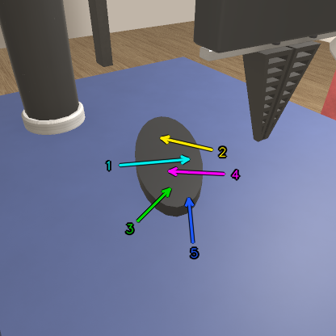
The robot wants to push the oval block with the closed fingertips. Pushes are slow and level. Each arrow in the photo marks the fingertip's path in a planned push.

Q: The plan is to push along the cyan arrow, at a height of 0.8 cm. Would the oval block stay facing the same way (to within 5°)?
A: No.
